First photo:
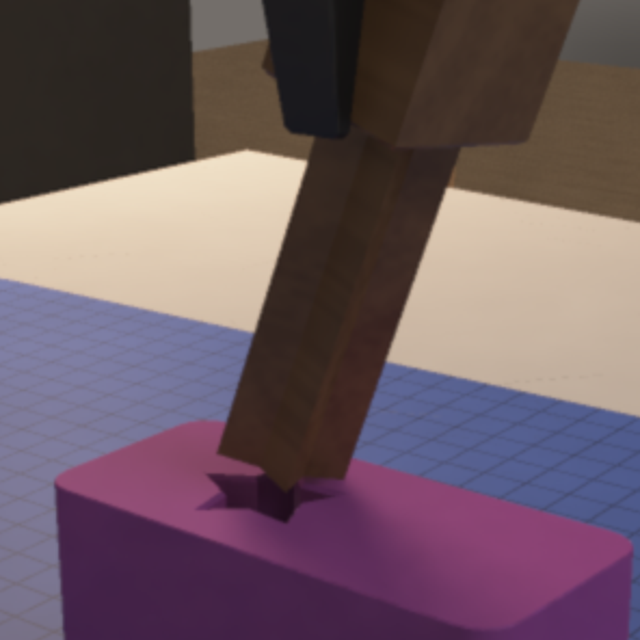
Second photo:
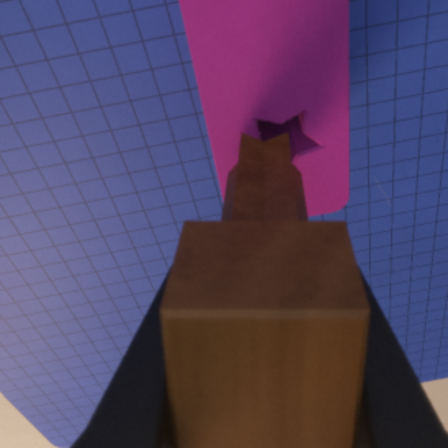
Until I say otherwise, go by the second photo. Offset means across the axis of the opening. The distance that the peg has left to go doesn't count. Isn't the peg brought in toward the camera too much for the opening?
No

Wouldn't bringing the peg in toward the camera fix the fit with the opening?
Yes

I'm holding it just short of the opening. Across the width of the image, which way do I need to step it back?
To the right.

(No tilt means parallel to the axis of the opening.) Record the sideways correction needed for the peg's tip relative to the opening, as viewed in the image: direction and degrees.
Left, 3.9°

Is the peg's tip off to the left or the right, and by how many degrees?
The right, 3.9°

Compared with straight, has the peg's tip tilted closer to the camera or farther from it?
Farther from the camera.

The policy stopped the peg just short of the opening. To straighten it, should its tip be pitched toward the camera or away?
Its tip should be pitched toward the camera.

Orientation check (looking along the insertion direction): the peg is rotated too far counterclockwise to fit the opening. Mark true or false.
False
